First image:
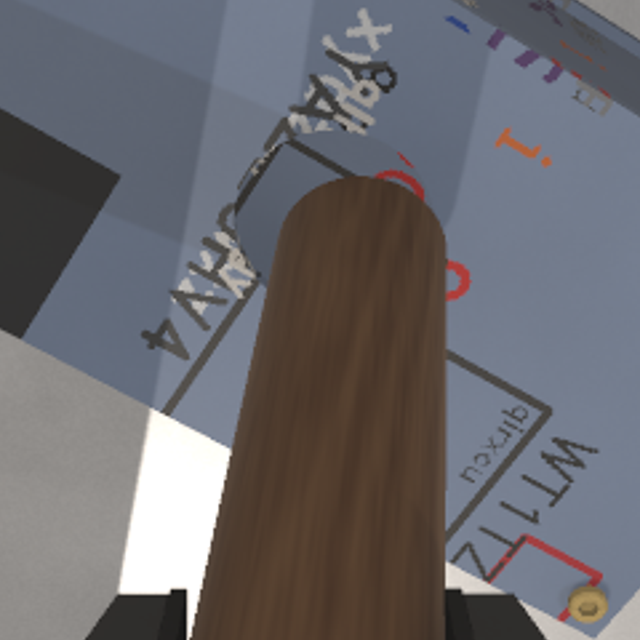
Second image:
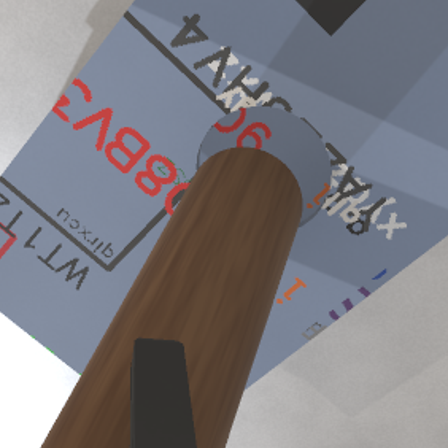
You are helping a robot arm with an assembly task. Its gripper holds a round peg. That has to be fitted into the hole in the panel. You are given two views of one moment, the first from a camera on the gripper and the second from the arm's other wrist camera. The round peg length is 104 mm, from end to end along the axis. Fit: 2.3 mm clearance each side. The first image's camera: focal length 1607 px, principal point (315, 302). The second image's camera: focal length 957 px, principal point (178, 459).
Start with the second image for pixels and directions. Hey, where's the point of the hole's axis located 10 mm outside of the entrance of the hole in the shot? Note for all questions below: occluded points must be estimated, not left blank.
(253, 196)
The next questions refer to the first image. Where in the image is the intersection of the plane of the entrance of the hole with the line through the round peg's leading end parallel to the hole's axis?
(361, 234)
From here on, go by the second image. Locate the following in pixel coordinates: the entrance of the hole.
(263, 173)
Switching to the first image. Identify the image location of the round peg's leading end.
(361, 254)
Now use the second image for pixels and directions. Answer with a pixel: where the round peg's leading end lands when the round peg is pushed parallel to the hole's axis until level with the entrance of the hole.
(251, 188)
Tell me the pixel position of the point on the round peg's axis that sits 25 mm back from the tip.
(219, 261)
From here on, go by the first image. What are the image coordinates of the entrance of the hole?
(333, 223)
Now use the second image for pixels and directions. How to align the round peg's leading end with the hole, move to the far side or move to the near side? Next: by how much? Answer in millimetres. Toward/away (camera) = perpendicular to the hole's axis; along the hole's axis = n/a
4 mm to the near side
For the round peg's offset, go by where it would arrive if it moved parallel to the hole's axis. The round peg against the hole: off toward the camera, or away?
away
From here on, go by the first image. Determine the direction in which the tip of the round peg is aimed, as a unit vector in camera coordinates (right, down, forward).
[0.07, -0.47, 0.88]
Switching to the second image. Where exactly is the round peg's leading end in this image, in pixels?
(245, 203)
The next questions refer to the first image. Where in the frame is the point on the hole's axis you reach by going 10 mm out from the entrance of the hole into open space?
(333, 255)
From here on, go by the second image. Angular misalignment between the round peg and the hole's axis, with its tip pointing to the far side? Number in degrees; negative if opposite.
3
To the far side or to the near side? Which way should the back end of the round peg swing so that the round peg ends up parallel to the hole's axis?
Far side
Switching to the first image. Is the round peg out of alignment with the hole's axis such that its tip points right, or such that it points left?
Right
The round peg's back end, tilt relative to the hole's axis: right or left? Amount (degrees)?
3 degrees left
